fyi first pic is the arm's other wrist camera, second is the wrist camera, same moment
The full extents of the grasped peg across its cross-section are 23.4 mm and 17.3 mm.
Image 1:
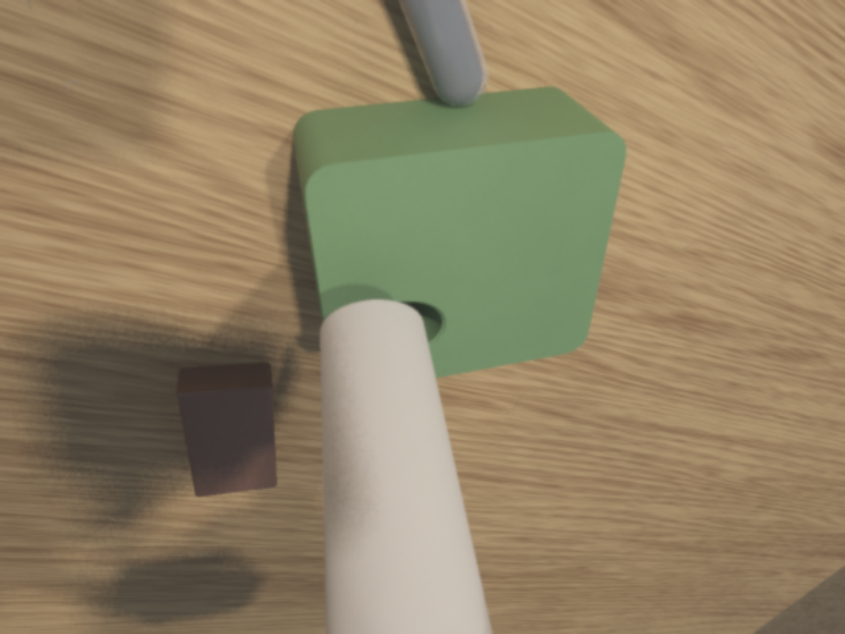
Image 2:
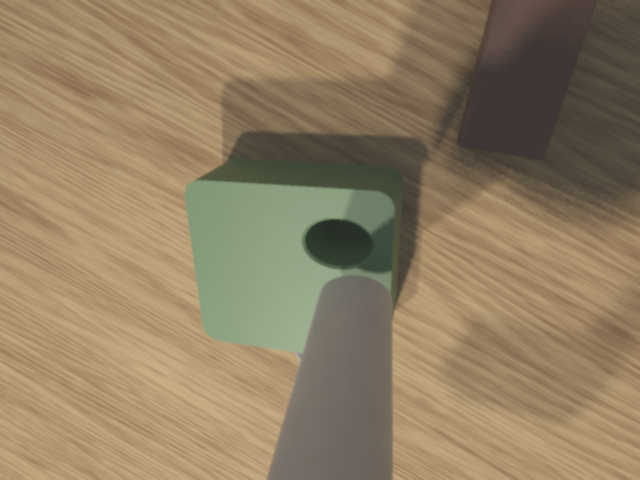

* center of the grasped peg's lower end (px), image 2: [355, 299]
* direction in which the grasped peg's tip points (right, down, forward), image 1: [-0.14, -0.63, 0.76]
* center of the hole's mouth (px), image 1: [399, 331]
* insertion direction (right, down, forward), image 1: [-0.24, -0.61, 0.75]
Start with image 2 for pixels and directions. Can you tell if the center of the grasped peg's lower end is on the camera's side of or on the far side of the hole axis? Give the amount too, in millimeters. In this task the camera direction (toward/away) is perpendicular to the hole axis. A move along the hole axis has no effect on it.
9 mm to the far side
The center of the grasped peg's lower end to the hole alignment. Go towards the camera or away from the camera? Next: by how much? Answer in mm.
9 mm towards
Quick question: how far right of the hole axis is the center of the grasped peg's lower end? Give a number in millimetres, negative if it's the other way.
12
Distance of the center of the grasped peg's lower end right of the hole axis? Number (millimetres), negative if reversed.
12
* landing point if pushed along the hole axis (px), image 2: [361, 280]
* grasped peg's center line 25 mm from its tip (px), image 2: [348, 346]
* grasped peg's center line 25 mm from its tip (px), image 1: [382, 413]
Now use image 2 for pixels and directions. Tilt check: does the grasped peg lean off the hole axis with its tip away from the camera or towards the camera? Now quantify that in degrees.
2.5 degrees away
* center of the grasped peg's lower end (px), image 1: [372, 330]
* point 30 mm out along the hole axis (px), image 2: [315, 287]
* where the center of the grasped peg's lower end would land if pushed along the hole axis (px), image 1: [362, 297]
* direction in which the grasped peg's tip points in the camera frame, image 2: [0.14, -0.39, 0.91]
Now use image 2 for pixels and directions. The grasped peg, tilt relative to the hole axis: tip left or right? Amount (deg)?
5.4 degrees left
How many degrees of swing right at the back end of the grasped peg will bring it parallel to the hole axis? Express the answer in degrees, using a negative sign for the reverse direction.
-5.4
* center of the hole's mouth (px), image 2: [337, 244]
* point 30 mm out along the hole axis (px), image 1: [428, 416]
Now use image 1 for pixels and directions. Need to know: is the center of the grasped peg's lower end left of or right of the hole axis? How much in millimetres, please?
6 mm left
